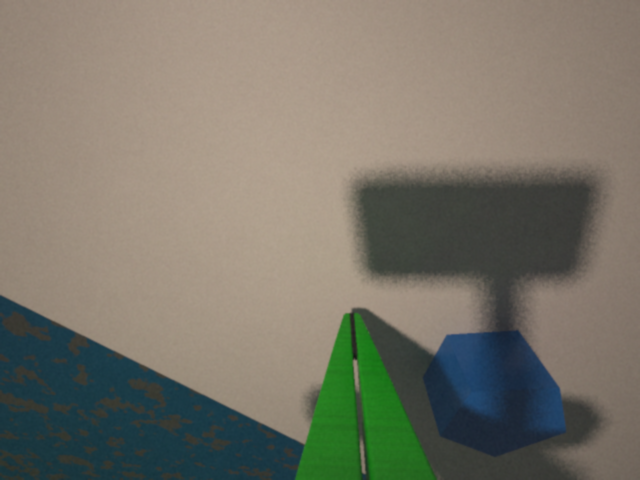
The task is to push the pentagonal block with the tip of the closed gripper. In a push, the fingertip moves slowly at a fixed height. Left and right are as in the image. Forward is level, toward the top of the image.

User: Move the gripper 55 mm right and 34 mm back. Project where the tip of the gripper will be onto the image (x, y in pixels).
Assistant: (466, 372)

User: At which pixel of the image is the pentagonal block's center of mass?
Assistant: (489, 390)

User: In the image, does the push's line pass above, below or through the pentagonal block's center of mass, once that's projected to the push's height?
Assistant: Through it

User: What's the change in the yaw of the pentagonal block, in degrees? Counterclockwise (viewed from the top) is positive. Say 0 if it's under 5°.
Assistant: 0
